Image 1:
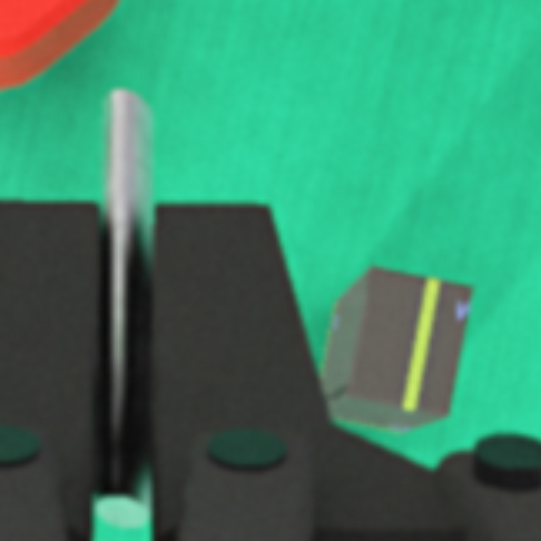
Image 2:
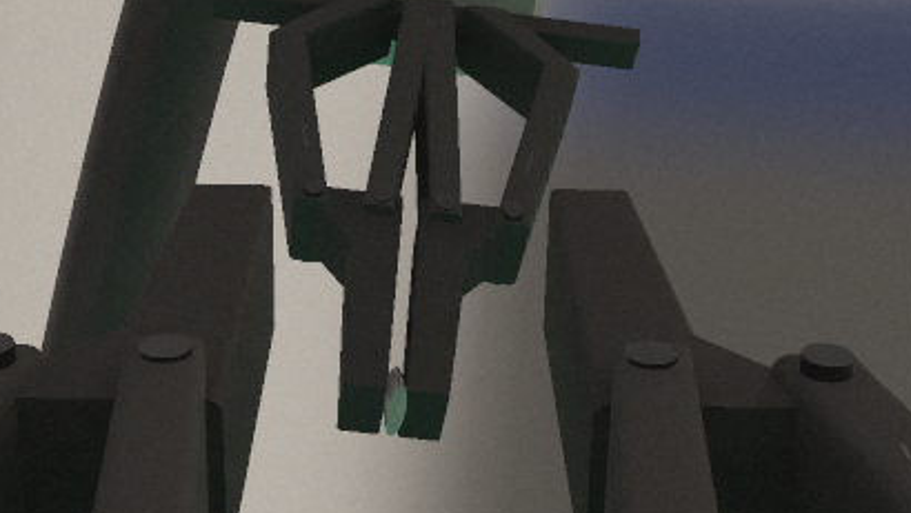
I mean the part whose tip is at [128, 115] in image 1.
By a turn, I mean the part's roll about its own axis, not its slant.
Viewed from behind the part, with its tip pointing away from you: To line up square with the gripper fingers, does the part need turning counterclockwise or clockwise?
clockwise

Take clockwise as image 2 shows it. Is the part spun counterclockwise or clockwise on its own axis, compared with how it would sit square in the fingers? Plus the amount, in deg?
clockwise, 7 degrees

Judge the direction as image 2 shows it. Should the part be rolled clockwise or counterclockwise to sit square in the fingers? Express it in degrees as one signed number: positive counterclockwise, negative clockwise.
7
